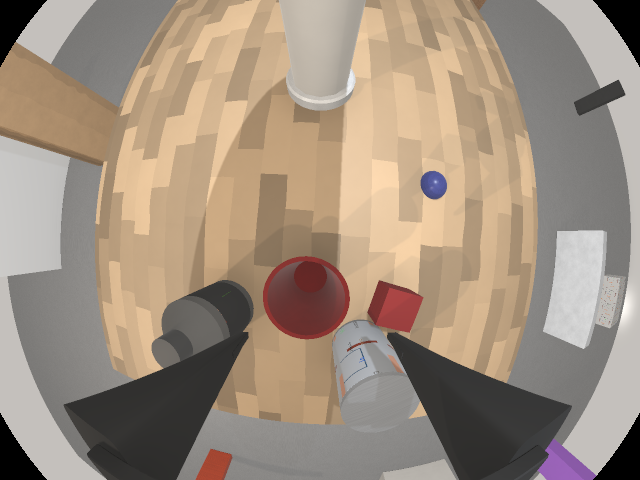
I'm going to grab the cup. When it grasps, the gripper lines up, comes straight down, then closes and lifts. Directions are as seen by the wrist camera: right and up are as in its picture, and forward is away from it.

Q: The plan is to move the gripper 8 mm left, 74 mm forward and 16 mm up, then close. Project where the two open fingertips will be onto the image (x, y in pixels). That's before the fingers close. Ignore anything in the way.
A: (262, 287) and (357, 288)

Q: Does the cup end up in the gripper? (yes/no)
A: yes

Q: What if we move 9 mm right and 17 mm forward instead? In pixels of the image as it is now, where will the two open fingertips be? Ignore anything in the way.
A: (268, 326) and (392, 324)

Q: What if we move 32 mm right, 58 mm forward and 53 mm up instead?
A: (304, 248) and (405, 248)
